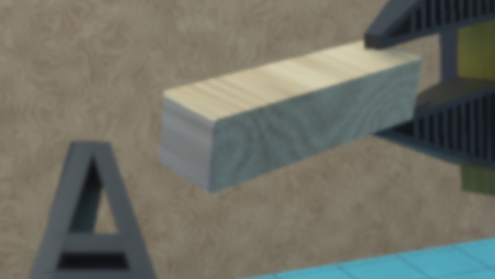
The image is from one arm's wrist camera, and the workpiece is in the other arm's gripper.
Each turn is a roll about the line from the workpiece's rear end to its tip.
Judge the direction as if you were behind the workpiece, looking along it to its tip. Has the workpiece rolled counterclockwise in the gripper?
yes
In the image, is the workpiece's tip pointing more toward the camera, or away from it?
toward
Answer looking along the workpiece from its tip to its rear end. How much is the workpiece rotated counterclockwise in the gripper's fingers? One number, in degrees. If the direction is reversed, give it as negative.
-13
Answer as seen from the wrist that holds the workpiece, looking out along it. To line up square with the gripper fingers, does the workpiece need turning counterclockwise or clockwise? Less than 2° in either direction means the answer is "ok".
clockwise
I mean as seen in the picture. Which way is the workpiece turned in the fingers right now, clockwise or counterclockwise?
clockwise
